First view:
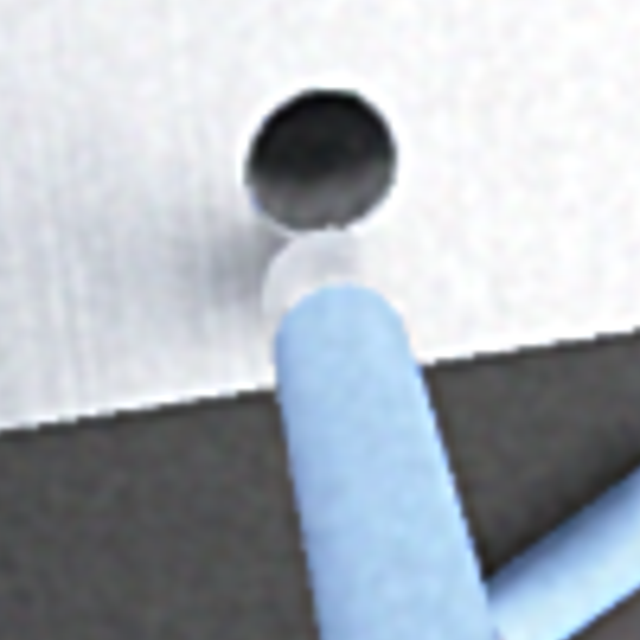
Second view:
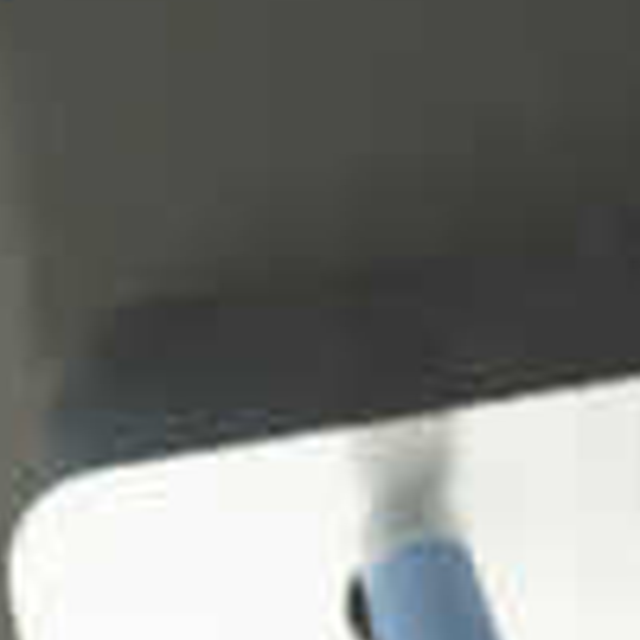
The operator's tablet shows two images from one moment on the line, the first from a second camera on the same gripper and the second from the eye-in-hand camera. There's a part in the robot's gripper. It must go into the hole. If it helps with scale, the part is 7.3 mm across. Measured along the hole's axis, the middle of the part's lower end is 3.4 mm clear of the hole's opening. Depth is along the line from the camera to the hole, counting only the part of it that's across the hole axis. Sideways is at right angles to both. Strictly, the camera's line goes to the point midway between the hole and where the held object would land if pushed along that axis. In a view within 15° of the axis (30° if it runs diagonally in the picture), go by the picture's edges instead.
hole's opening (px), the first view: x=321, y=165
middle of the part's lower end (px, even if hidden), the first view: x=325, y=287
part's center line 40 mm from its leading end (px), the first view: x=387, y=553
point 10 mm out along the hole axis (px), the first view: x=338, y=218
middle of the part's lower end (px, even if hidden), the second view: x=407, y=533
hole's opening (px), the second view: x=404, y=602
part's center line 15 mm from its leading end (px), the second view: x=430, y=613
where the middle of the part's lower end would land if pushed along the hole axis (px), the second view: x=404, y=518
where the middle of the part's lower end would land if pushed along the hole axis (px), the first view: x=320, y=268
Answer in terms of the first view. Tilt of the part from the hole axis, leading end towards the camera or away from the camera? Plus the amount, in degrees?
away, 2°
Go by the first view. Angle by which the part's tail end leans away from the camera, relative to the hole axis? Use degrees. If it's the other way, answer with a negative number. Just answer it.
-2
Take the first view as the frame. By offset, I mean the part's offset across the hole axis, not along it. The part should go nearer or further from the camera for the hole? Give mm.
Nearer, 5.7 mm.
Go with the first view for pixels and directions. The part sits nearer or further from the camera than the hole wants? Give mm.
Further, 5.7 mm.
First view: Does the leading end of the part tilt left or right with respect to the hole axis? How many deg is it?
right, 1°
